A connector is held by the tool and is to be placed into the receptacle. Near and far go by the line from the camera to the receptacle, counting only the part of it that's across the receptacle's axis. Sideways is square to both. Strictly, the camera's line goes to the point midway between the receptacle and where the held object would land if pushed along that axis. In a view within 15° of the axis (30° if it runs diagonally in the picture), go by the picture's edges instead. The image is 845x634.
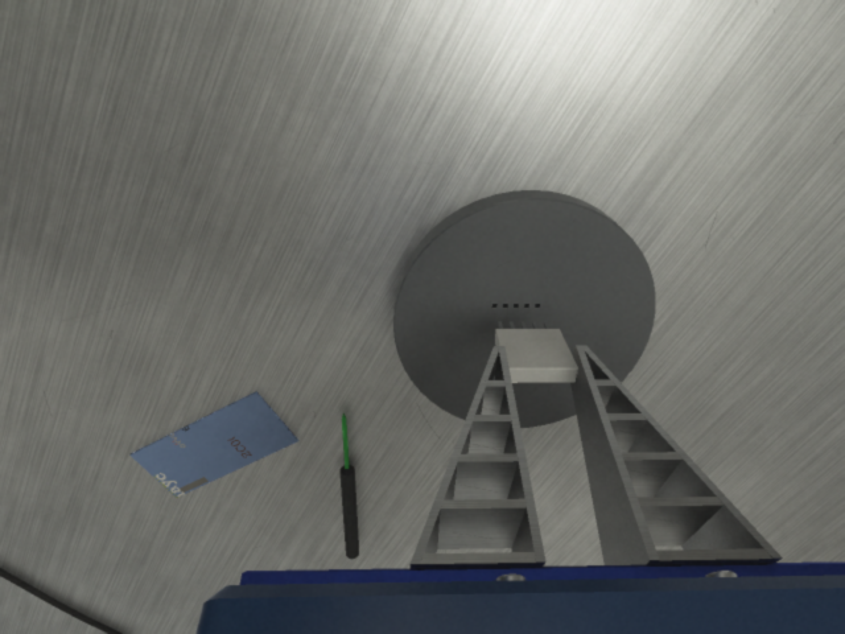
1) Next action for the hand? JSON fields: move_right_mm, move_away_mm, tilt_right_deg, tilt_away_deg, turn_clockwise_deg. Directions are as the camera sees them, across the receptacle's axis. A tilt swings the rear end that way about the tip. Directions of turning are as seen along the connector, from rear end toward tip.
{"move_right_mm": 0.0, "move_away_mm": -0.2, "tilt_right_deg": 0, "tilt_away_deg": 0, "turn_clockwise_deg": 0}
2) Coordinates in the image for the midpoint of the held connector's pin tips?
[522, 323]
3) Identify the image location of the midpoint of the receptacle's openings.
[516, 306]
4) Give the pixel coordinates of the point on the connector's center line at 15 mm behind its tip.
[531, 349]
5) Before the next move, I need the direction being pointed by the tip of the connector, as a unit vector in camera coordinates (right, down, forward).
[-0.02, -0.45, 0.89]
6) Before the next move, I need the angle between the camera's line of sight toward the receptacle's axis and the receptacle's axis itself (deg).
29
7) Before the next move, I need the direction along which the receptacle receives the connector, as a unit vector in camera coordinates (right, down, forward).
[-0.02, -0.46, 0.89]
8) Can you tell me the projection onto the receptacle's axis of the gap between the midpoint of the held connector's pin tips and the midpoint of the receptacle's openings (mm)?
11
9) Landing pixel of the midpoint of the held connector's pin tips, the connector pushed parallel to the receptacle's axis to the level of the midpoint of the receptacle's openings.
[516, 306]
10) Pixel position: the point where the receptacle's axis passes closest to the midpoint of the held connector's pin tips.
[522, 322]
